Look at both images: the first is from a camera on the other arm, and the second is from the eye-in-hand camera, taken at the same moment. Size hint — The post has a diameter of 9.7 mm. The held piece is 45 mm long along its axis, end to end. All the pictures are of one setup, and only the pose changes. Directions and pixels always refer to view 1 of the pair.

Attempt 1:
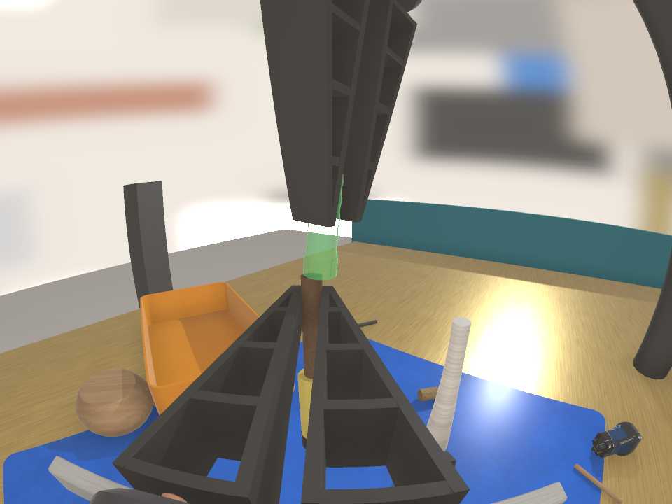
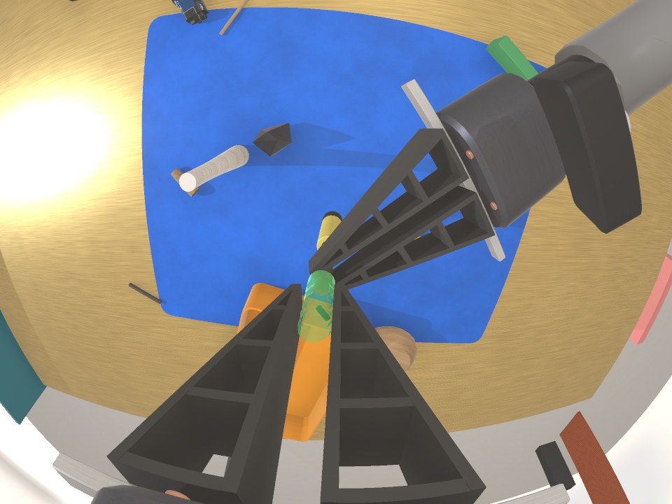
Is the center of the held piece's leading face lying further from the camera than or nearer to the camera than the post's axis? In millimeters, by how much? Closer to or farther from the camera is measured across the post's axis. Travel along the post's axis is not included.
3 mm nearer
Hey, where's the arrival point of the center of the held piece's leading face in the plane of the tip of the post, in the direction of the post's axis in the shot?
(319, 277)

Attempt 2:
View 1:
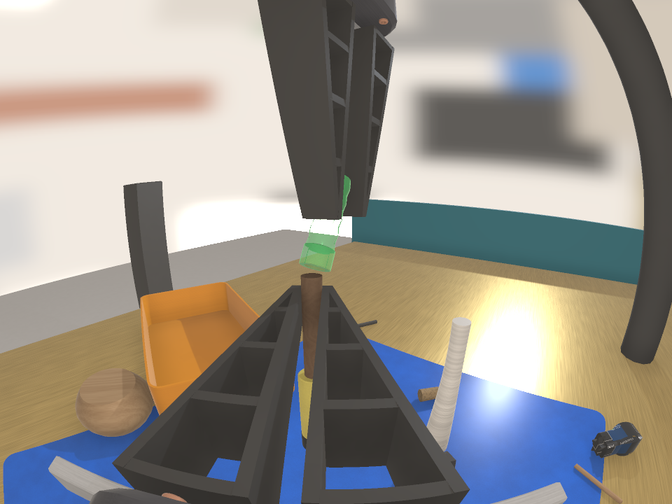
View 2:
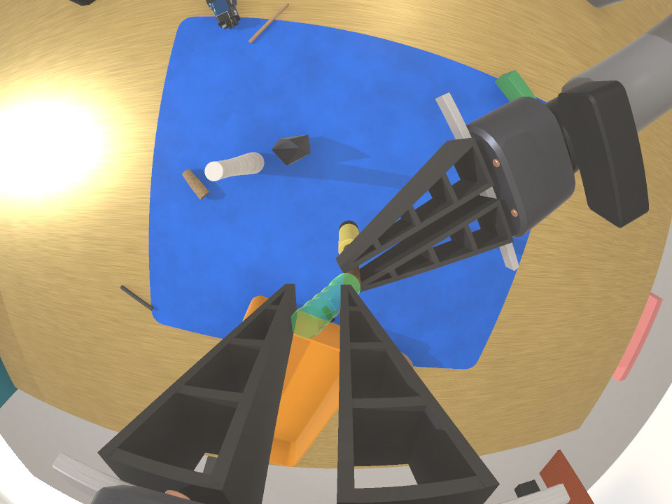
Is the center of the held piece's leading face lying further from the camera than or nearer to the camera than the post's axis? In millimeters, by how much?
2 mm further
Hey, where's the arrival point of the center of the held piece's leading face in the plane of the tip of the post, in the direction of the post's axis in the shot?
(314, 274)

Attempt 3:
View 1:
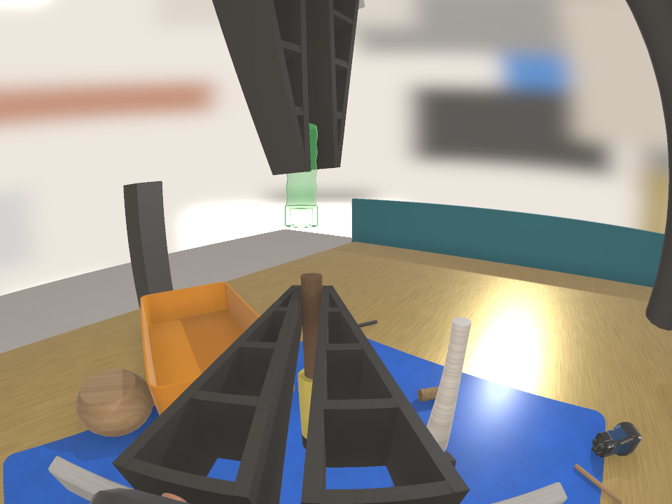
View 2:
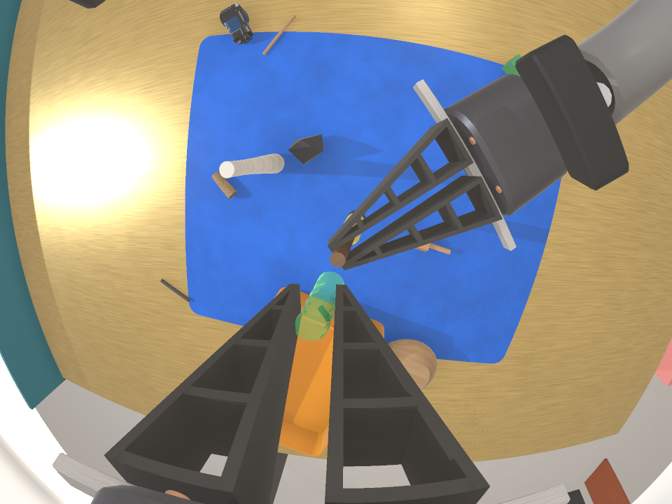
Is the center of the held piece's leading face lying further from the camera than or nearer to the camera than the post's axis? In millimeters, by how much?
3 mm further
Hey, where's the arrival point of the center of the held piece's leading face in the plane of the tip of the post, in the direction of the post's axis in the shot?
(302, 273)

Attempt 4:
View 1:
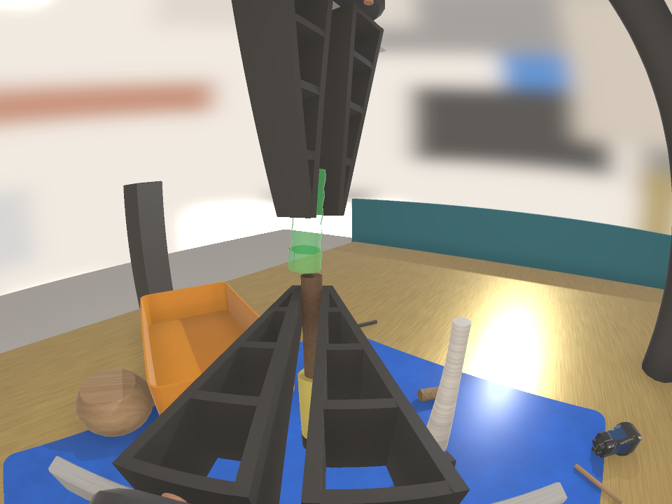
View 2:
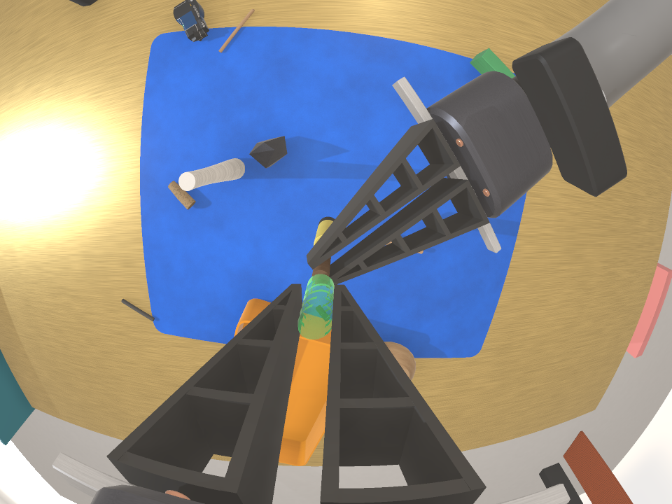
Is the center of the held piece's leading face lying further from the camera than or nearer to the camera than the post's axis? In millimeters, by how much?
2 mm further
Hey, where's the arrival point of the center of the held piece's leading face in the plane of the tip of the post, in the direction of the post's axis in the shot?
(304, 274)

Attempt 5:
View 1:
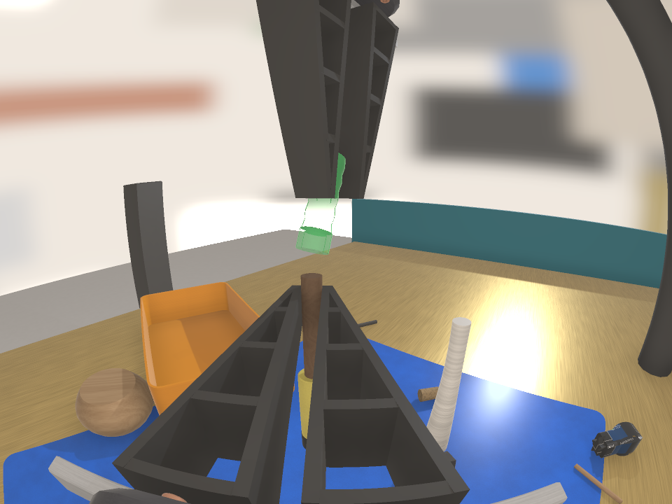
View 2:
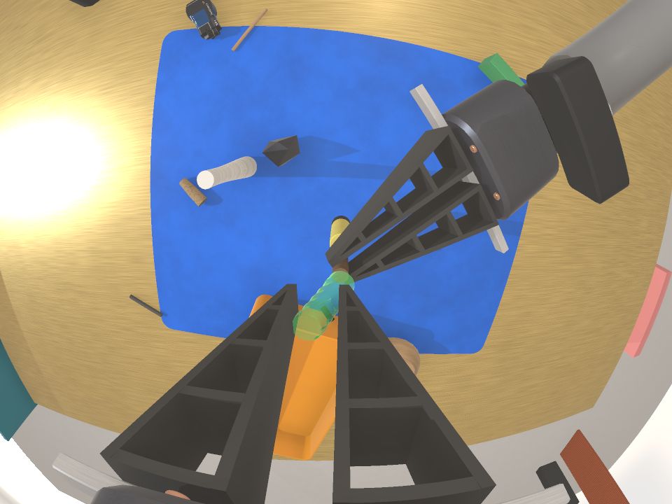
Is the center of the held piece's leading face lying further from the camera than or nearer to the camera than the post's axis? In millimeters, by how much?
1 mm nearer
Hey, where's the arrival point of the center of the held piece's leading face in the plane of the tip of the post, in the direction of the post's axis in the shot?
(312, 276)
